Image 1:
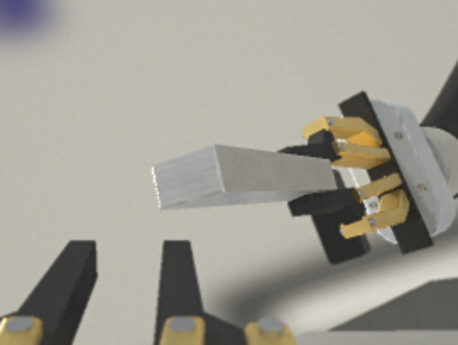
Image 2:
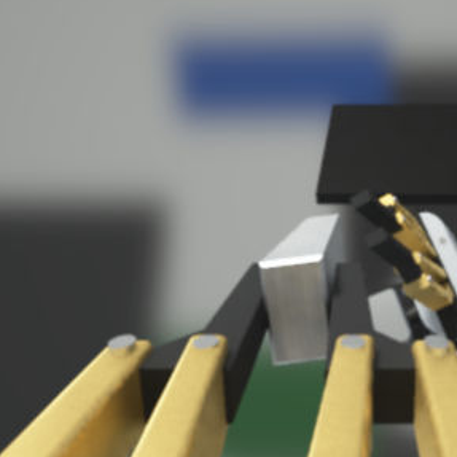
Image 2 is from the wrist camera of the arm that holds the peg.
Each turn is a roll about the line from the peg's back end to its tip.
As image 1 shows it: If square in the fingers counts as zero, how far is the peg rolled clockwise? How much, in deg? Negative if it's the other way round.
7
